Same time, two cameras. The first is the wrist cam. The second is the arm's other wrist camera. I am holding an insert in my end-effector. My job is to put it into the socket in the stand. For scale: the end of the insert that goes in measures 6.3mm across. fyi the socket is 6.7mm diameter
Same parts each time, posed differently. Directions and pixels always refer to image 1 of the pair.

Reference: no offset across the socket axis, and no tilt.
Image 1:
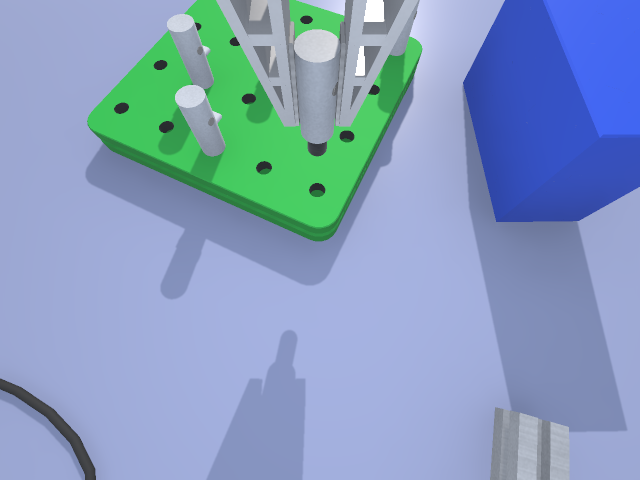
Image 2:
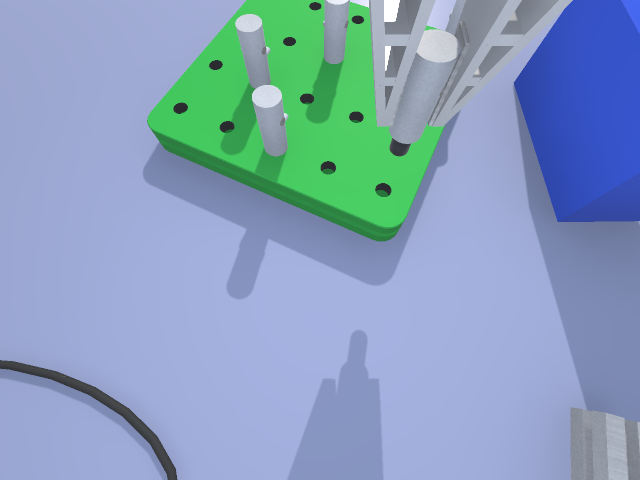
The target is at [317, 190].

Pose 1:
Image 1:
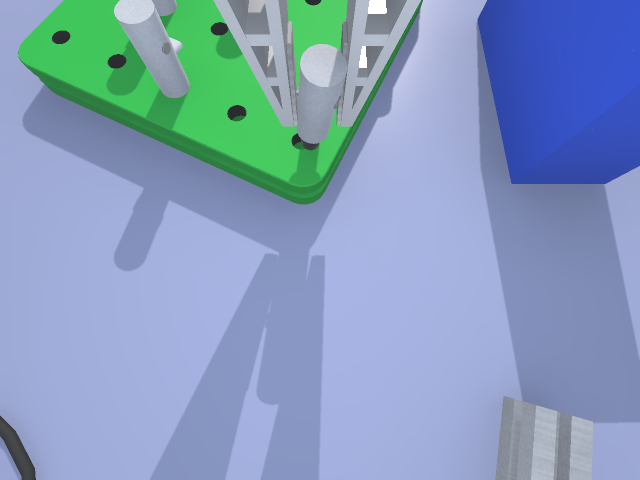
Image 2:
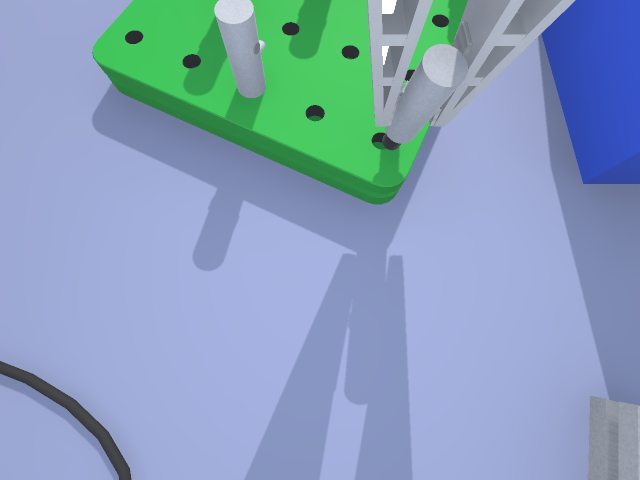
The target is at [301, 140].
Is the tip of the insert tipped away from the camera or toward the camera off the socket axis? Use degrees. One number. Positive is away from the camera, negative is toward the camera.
8

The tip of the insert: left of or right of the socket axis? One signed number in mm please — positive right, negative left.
3.0

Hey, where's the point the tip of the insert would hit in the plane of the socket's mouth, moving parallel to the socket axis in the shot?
[310, 142]

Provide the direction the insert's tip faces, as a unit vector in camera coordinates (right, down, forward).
[-0.11, 0.15, 0.98]

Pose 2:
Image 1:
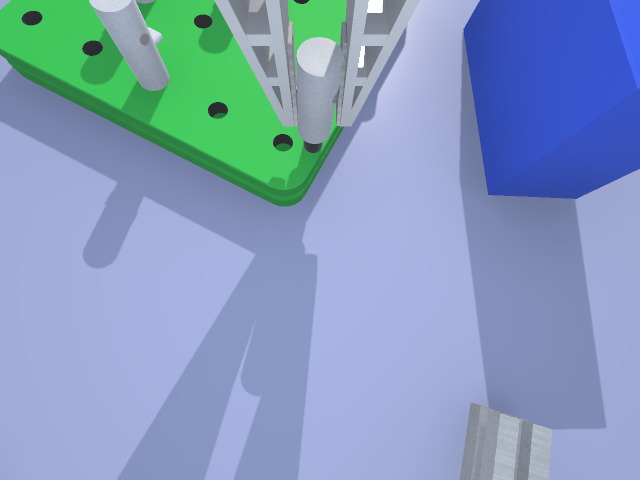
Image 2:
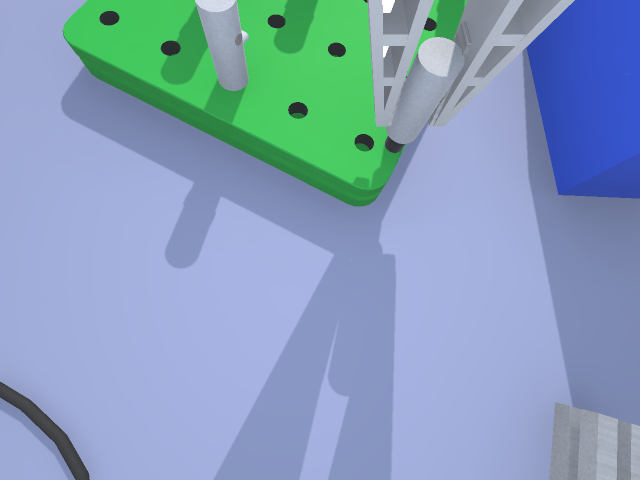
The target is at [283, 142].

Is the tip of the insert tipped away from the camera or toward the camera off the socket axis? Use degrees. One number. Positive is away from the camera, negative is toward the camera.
2

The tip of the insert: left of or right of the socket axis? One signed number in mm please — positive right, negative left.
10.0

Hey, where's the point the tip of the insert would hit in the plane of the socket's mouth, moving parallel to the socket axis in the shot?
[312, 145]

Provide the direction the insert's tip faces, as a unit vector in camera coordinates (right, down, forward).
[-0.06, 0.24, 0.97]

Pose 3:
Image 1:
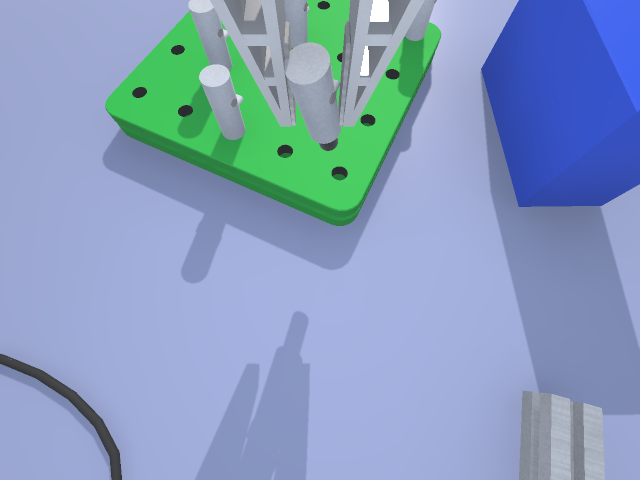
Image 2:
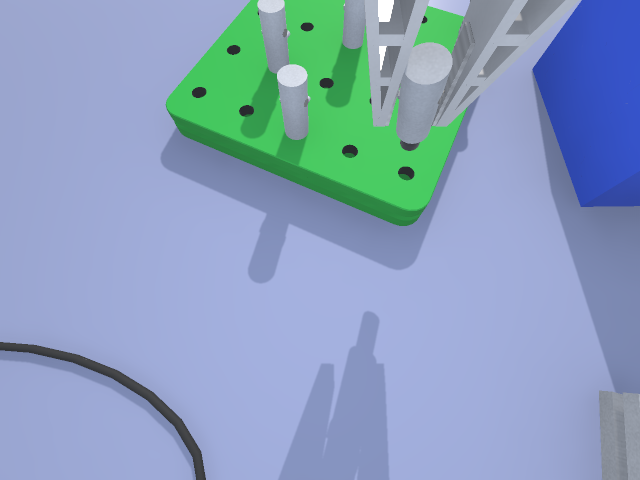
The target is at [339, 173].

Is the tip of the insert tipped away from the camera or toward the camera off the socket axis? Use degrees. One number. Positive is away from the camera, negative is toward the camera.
12

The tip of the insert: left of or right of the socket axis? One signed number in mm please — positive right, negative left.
-4.8

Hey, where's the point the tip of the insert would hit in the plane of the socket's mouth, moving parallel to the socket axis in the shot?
[326, 180]

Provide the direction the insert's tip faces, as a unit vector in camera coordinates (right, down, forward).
[0.17, 0.18, 0.97]
